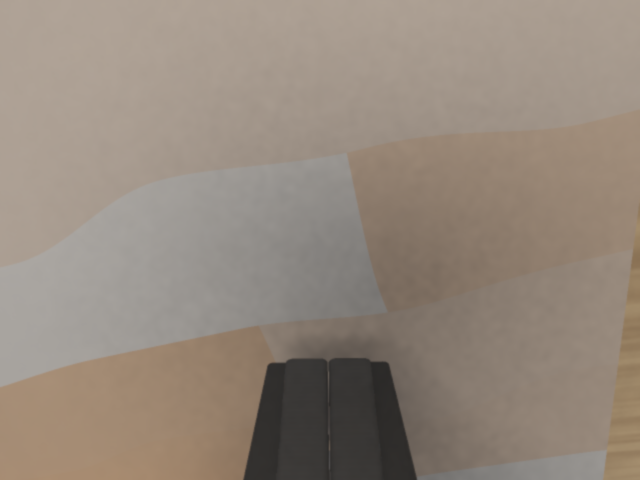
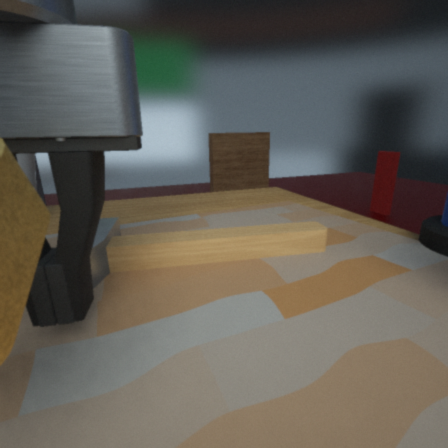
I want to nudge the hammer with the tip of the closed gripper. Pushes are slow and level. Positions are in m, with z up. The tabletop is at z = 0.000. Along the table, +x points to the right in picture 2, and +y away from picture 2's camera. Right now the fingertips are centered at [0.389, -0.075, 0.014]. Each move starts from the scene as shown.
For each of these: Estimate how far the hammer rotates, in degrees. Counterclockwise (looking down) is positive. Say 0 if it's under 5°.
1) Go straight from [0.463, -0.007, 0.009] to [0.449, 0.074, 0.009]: 44
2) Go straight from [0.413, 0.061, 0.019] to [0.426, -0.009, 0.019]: -45
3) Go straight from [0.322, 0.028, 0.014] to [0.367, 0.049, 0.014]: -33
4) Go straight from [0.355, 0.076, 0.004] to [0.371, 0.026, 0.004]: 0
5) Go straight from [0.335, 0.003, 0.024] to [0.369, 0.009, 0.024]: 0
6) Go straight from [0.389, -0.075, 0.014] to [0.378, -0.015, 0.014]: -9
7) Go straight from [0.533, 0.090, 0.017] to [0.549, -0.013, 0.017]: -25
